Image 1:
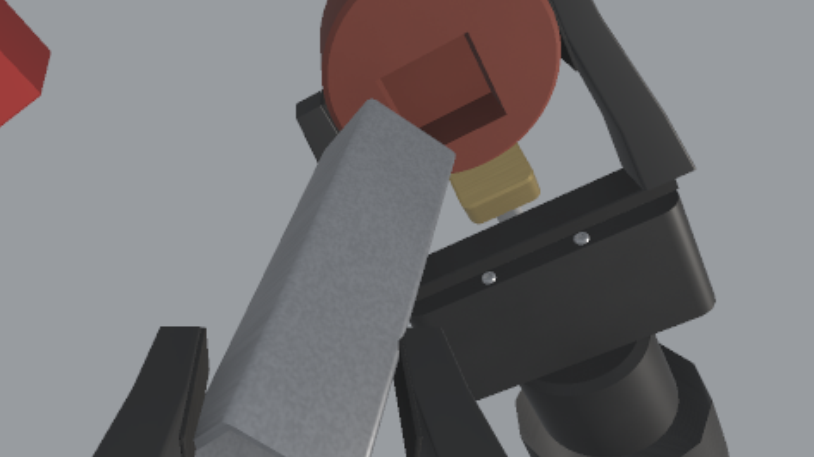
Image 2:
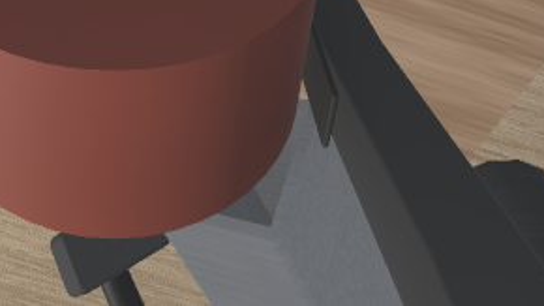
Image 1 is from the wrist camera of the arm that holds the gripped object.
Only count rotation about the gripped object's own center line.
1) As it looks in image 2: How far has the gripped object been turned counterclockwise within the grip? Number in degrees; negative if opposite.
27
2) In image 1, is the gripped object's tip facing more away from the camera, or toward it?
Away
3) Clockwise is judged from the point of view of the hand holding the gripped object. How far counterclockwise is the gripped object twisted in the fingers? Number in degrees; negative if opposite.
-27
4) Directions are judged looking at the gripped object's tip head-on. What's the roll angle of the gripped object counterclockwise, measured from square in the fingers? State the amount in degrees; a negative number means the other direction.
27
